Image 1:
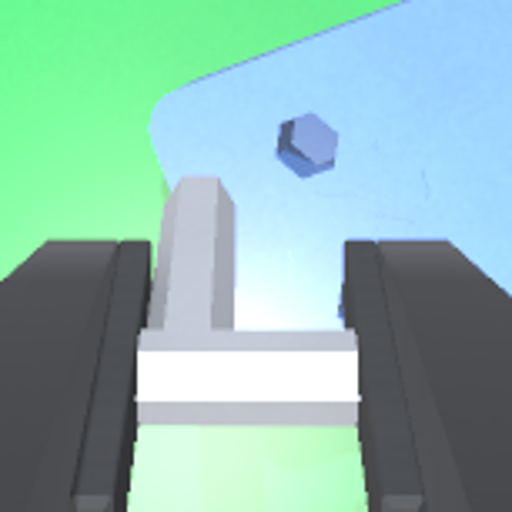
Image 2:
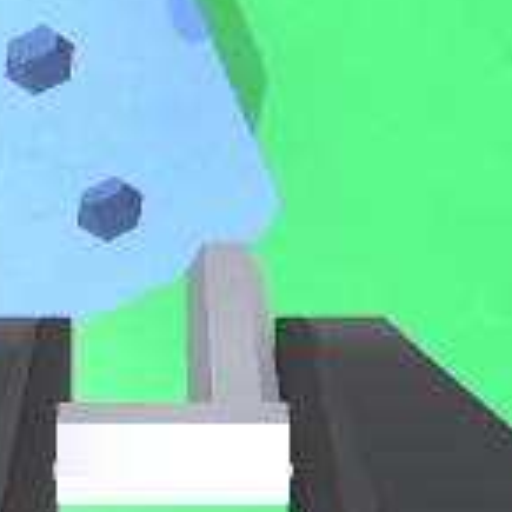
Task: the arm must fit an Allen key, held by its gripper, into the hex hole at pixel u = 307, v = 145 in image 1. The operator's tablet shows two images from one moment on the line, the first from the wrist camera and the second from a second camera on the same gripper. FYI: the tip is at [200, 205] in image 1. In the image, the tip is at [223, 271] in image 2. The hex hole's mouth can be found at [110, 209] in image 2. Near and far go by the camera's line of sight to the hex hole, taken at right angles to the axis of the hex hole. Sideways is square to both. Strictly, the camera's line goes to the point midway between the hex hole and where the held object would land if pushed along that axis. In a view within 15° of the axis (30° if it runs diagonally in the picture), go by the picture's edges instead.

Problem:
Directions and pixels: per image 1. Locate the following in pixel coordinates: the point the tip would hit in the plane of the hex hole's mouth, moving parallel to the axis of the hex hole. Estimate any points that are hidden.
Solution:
[246, 167]
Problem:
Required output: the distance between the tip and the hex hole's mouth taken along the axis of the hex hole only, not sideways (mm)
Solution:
18.3 mm
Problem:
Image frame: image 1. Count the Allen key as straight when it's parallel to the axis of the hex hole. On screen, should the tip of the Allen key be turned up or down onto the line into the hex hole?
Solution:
down
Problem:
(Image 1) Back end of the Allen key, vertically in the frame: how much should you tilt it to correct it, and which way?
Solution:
9°, up
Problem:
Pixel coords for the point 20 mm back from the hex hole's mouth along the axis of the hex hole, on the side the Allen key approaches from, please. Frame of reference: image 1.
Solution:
[263, 185]
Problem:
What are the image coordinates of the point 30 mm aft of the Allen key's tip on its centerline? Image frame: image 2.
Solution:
[235, 427]
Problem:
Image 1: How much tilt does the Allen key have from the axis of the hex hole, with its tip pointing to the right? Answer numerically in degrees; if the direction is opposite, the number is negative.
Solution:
-13
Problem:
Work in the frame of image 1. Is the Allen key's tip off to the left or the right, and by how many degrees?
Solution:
The left, 13°
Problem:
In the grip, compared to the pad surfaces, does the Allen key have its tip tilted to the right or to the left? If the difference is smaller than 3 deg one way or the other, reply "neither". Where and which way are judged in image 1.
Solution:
neither
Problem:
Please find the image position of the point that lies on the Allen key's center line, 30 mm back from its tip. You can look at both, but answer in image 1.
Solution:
[188, 354]
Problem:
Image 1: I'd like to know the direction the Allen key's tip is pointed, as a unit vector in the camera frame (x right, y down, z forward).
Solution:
[0.00, -0.22, 0.98]
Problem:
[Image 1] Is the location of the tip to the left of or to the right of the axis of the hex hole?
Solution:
left
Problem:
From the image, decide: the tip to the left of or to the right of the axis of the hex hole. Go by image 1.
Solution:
left
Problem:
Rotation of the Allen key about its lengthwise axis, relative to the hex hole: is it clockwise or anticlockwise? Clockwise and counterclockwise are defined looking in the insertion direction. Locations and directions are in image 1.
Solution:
clockwise
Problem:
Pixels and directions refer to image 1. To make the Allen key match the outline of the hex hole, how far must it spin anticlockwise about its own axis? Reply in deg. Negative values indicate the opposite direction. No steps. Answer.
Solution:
23
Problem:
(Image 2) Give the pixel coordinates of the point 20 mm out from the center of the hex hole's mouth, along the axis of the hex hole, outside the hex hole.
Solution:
[156, 315]
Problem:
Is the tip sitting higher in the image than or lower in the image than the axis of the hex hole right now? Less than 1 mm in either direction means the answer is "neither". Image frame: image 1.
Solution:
lower
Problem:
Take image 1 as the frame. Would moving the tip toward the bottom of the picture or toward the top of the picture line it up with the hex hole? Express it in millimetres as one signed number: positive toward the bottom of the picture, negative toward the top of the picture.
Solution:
-2.4
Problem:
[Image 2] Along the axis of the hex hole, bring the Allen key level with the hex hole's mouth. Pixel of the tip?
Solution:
[174, 179]
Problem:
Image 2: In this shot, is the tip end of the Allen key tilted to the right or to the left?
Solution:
It's tilted to the right.
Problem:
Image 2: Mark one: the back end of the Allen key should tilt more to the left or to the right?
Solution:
right
